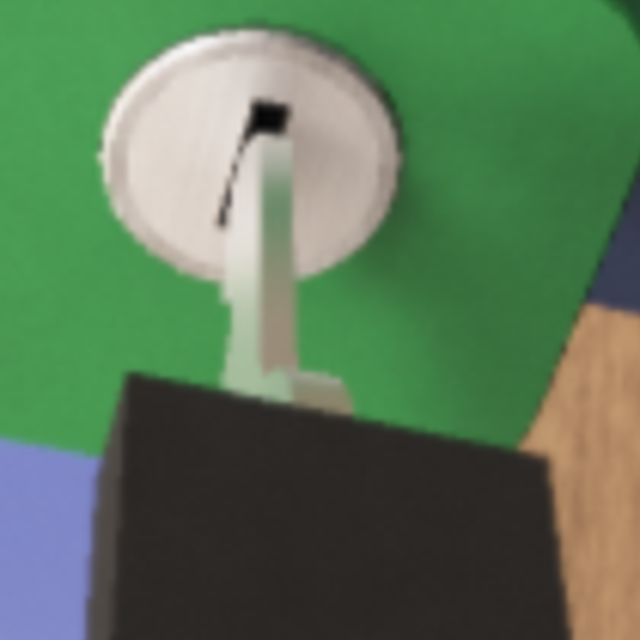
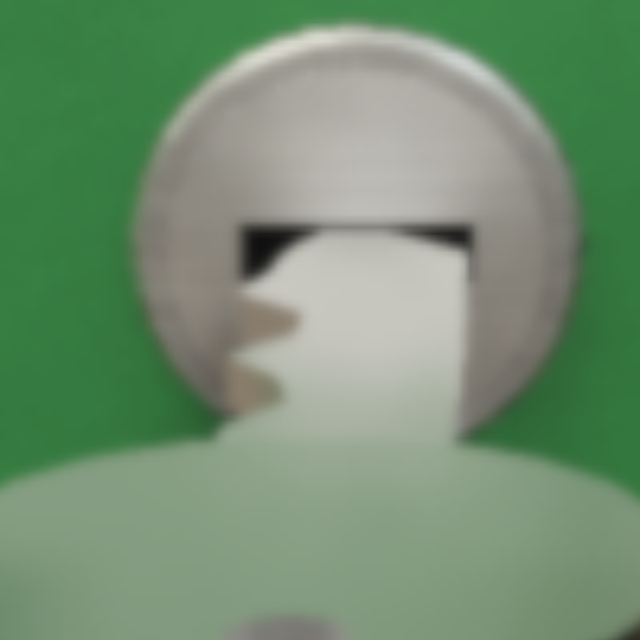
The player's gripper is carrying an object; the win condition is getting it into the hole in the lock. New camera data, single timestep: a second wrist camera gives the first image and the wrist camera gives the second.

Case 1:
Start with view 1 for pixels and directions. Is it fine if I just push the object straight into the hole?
Yes. It's lined up and straight, so guide it straight in.
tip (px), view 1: (254, 169)
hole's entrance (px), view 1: (253, 167)
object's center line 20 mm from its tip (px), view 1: (256, 381)
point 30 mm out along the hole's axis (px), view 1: (253, 496)
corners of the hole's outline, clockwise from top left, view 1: (253, 97), (293, 106), (253, 234), (214, 226)
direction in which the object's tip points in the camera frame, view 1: [0.00, -0.66, 0.75]
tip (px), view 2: (356, 255)
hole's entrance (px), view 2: (356, 252)
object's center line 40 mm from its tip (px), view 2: (297, 614)
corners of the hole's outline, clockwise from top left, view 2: (238, 223), (474, 223), (474, 281), (239, 281)
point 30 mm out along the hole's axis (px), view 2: (323, 499)
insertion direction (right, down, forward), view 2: [0.00, -0.19, 0.98]
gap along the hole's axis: 0 mm
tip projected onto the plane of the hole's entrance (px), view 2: (356, 254)
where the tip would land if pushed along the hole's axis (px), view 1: (254, 167)
